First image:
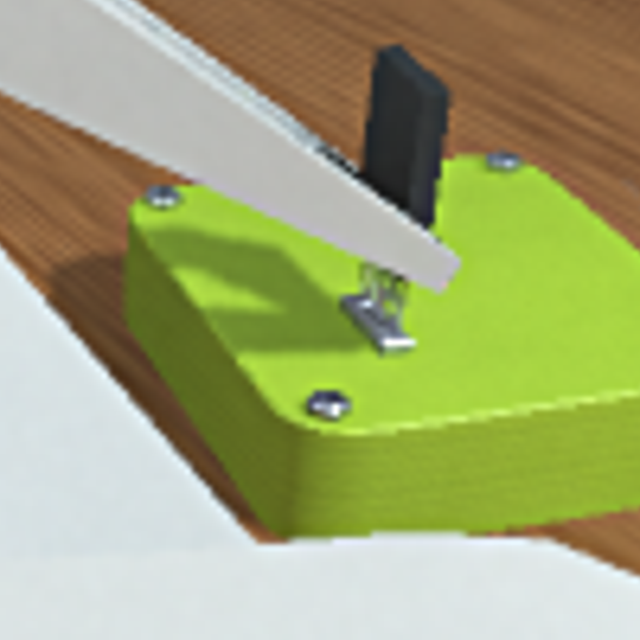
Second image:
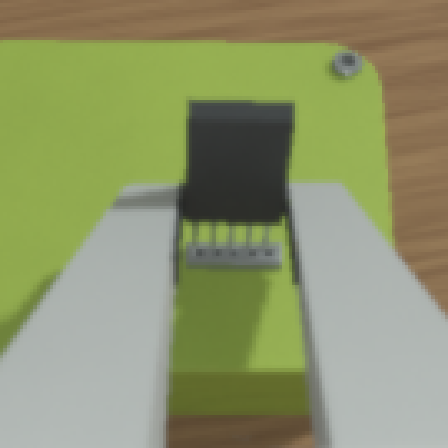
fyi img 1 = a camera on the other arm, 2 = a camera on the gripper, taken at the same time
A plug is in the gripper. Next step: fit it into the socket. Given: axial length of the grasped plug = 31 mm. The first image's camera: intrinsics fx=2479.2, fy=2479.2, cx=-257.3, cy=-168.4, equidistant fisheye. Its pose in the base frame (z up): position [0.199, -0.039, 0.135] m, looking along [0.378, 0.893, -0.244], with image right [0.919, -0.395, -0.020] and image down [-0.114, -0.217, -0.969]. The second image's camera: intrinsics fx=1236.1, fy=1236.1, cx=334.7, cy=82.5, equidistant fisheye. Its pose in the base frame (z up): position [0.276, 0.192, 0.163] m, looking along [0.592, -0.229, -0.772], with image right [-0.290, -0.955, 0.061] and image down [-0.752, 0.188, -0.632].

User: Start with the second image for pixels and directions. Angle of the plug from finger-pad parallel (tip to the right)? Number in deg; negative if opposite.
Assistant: -3

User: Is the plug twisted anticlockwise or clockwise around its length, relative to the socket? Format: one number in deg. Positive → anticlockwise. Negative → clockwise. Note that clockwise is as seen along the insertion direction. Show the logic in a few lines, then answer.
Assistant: Across its tip, its midline runs from (192, 245) to (267, 246)
Matched to the socket, that would run from (192, 244) to (267, 247)
So it's rolled about 1° anticlockwise
Final answer: +1

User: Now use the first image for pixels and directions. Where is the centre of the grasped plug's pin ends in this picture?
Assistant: (380, 309)

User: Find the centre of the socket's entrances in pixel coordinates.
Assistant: (375, 315)

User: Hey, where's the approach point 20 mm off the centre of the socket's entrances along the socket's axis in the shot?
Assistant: (387, 158)

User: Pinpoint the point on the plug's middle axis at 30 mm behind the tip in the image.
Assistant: (412, 74)

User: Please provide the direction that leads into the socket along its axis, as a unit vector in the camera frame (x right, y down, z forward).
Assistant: [0.02, 0.97, 0.24]

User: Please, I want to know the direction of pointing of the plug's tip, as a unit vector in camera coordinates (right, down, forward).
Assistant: [-0.03, 0.96, 0.29]

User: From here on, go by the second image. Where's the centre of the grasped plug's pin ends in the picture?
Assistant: (230, 245)

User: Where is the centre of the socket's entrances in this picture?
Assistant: (234, 252)

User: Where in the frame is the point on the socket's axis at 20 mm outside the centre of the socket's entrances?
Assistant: (233, 173)

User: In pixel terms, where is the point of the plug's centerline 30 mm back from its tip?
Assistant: (241, 113)

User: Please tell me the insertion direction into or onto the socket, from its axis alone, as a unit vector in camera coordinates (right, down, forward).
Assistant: [-0.06, 0.63, 0.77]

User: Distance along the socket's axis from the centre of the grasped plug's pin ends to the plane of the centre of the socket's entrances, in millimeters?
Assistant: 0.5 mm

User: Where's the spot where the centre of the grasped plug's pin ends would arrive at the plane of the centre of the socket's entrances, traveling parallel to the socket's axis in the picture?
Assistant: (230, 247)

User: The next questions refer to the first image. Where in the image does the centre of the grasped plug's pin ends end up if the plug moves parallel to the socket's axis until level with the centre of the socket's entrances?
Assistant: (379, 313)

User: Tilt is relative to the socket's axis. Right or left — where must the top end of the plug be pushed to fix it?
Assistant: It must be pushed to the left.

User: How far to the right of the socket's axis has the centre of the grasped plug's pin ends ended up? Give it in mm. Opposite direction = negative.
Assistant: +0.4

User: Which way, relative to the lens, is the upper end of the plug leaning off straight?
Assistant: Toward the lens

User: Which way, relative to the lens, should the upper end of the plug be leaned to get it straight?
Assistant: Away from the lens
